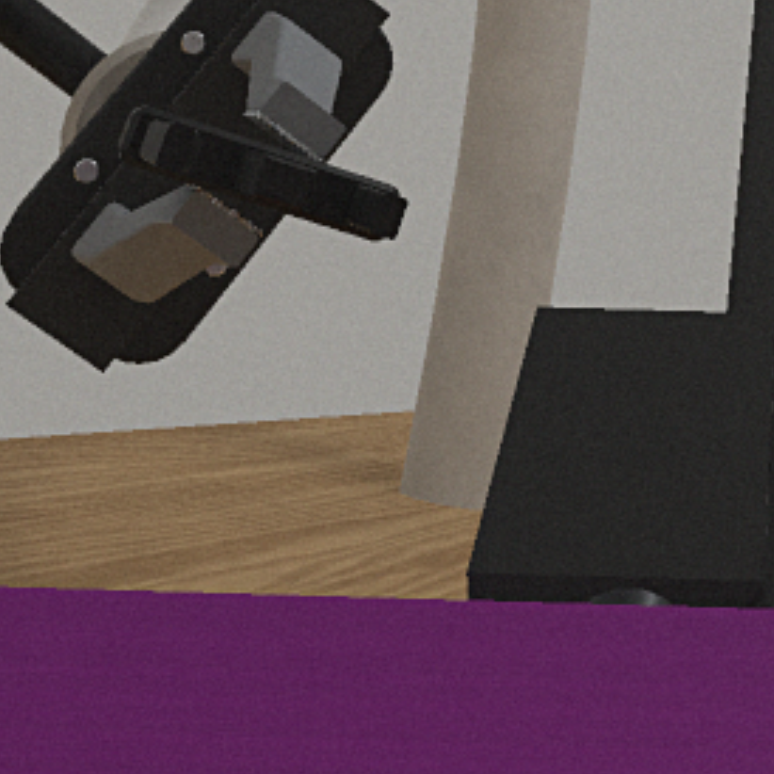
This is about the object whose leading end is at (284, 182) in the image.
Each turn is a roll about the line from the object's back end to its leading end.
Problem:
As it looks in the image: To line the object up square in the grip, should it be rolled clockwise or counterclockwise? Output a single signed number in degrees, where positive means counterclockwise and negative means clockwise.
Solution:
-19

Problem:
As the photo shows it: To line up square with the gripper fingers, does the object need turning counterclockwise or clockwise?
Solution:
clockwise
